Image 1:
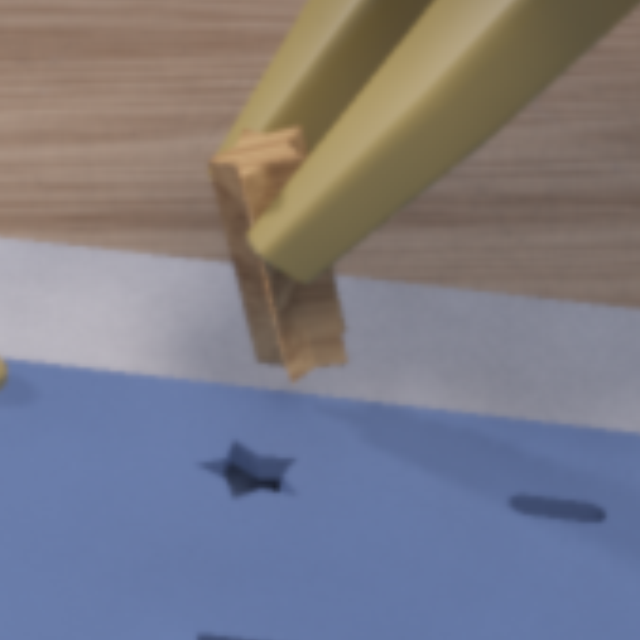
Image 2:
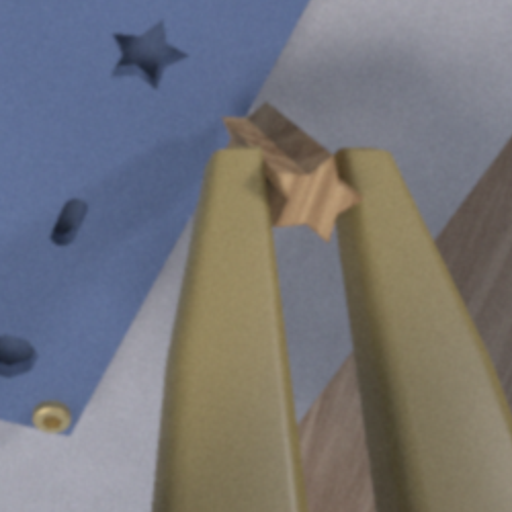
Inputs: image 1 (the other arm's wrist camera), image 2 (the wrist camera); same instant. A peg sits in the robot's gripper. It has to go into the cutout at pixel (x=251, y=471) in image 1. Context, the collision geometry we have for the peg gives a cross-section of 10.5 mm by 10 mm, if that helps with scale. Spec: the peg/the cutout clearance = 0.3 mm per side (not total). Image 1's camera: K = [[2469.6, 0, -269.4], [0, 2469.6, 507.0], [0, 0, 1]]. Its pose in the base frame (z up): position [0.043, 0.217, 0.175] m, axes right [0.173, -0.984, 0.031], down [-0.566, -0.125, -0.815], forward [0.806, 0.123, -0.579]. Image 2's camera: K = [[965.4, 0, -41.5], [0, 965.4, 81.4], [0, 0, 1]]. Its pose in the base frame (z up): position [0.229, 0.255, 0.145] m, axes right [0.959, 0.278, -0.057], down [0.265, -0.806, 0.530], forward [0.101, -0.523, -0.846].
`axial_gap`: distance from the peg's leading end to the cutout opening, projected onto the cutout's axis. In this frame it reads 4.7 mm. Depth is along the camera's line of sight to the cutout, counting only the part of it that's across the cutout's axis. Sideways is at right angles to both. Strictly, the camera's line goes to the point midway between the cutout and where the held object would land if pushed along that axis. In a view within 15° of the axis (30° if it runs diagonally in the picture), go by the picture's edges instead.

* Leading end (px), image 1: (307, 355)
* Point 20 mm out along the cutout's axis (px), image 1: (281, 309)
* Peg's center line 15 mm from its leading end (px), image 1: (281, 244)
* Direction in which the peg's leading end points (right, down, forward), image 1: [0.32, 0.76, 0.56]
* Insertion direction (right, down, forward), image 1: [-0.03, 0.81, 0.58]
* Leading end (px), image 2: (252, 137)
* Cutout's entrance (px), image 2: (146, 55)
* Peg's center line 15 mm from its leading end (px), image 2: (284, 169)
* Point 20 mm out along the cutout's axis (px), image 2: (163, 139)
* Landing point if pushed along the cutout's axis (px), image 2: (245, 118)
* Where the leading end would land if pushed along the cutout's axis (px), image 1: (300, 391)
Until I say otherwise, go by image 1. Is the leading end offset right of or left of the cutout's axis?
Right
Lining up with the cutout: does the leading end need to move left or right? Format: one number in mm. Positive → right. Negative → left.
-3.5
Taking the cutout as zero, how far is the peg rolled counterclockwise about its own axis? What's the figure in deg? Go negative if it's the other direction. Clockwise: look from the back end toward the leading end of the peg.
1
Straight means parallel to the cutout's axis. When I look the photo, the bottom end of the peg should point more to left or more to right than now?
left
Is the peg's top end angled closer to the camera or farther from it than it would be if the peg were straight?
It's angled closer to the camera.
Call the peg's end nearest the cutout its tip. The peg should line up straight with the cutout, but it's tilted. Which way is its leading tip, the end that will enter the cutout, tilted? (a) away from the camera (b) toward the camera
a
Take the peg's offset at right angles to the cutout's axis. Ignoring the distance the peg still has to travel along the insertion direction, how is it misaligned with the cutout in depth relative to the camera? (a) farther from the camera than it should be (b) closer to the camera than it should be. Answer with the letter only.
a
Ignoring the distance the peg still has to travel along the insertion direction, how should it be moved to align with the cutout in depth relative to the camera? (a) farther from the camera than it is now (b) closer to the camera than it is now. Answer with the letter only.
b
